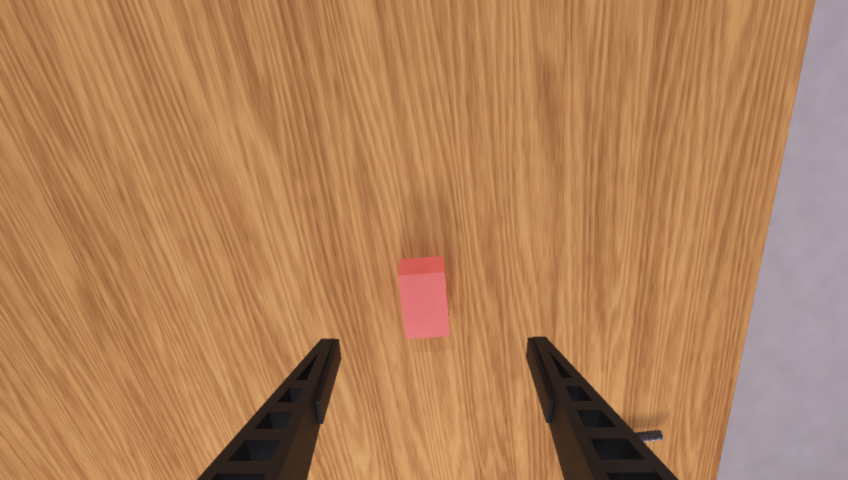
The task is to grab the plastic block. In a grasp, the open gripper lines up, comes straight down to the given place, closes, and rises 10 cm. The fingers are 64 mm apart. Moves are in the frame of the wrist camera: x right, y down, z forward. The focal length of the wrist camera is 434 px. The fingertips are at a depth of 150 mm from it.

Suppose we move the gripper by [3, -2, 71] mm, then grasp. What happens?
It's held firmly, and lifts cleanly.

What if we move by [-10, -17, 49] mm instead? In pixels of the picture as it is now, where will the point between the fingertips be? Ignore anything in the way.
[408, 284]

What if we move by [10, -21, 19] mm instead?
[457, 281]
